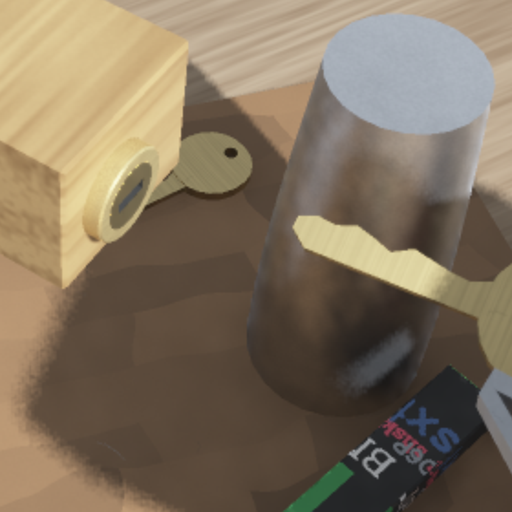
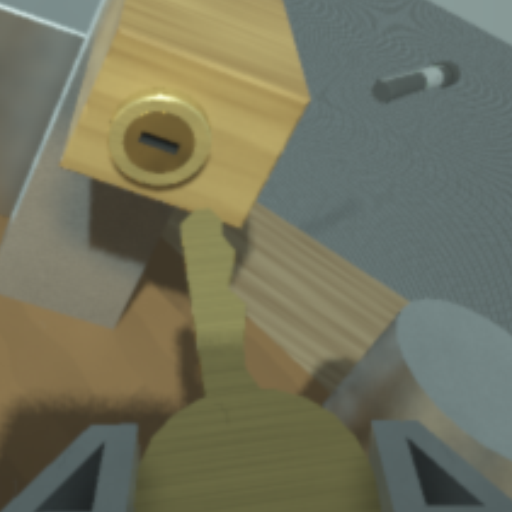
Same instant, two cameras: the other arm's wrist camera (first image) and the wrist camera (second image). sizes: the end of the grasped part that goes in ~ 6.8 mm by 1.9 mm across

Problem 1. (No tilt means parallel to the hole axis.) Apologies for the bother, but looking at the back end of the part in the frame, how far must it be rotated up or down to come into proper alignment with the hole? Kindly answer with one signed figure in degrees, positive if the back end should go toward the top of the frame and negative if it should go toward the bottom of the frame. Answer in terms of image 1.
-6°

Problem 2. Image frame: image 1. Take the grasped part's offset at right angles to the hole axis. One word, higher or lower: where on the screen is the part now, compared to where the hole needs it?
higher

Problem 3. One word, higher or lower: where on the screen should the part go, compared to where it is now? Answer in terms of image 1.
lower

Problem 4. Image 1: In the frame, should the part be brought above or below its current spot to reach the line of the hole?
Below

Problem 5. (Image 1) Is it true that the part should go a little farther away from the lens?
Yes

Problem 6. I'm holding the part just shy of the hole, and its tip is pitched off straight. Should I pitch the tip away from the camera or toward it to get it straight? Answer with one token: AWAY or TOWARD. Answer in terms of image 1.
AWAY
